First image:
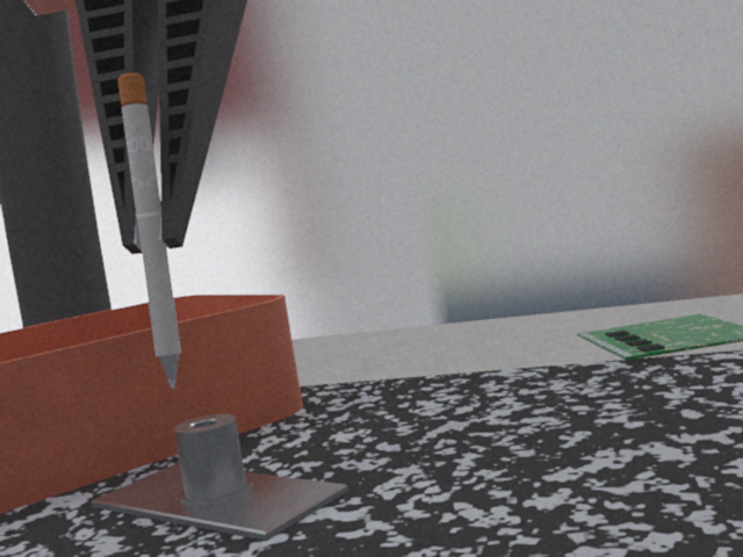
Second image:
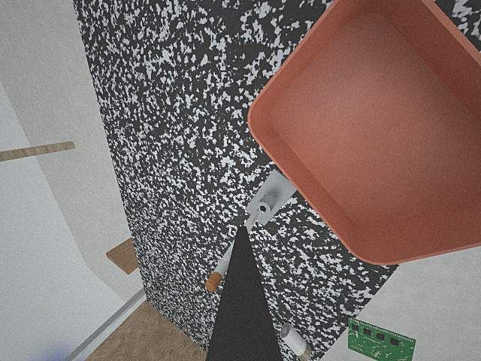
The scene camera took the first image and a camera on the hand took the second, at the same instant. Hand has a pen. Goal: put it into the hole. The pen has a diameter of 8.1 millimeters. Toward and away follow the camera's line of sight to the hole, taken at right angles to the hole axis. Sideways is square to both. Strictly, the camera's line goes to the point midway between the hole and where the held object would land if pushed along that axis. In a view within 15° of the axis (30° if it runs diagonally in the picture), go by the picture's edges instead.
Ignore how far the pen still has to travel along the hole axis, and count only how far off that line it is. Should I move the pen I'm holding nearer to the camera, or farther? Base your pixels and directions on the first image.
I should move it nearer.
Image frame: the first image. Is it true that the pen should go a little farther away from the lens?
No
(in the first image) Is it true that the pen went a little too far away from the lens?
Yes
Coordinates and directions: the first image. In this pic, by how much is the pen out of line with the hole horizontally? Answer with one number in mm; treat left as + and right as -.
+8.0 mm
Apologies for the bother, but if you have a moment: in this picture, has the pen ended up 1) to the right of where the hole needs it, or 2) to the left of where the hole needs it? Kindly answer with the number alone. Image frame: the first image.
2
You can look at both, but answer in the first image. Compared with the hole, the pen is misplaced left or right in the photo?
Left
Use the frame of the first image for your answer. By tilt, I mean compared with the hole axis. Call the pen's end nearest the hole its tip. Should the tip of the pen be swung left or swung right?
It should be swung right.
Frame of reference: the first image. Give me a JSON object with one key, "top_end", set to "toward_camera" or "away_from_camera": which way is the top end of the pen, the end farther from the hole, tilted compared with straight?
{"top_end": "away_from_camera"}
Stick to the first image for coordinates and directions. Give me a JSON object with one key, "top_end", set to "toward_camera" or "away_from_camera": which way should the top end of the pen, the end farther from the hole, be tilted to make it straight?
{"top_end": "toward_camera"}
